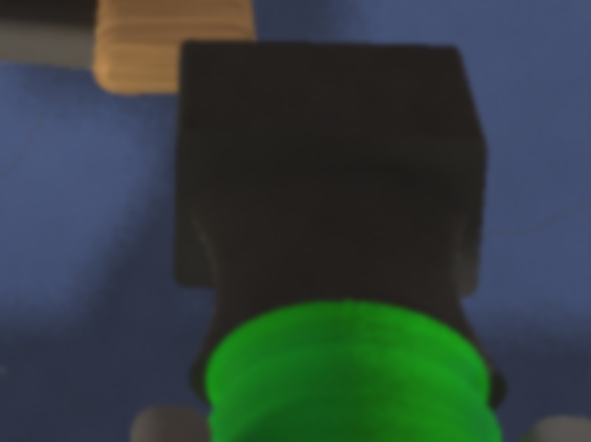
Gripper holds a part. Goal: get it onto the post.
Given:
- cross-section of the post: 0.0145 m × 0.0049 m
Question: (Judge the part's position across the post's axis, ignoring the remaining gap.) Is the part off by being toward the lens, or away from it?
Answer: Away from the lens, 1.8 mm.

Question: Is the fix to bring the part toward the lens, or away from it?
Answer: Toward the lens, 1.8 mm.

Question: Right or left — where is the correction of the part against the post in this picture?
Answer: Left
